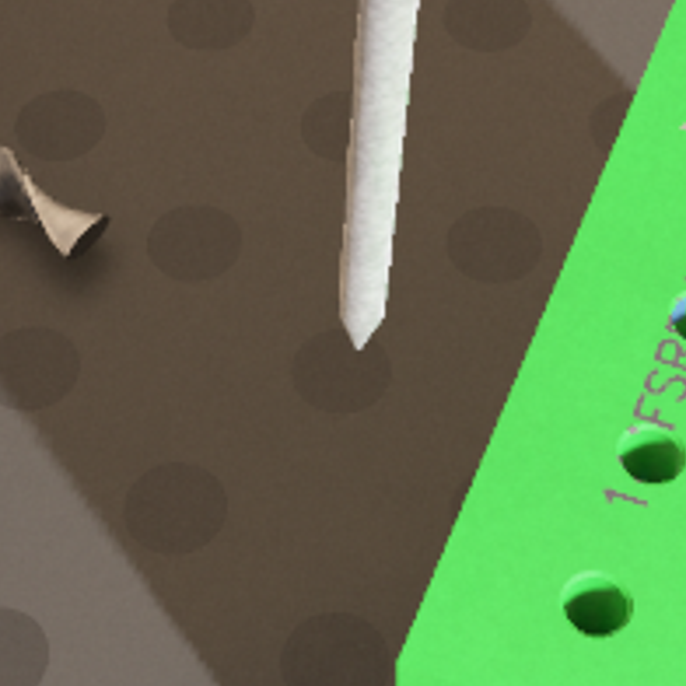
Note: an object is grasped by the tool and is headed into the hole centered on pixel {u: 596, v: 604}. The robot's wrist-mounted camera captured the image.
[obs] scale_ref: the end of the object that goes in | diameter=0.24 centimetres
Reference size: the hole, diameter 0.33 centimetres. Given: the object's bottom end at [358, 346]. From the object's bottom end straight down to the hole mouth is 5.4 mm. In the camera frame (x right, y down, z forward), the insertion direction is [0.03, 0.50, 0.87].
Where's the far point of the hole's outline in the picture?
[598, 575]
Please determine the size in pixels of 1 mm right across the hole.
19.2
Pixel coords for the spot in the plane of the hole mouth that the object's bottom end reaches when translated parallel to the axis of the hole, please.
[358, 398]
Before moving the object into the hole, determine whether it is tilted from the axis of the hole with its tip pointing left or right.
left
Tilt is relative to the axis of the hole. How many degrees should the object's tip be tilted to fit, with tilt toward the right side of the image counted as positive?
2.8°
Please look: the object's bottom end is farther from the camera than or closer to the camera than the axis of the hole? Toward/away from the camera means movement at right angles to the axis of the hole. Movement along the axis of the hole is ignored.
farther
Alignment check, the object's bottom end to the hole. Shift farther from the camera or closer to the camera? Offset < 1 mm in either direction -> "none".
closer
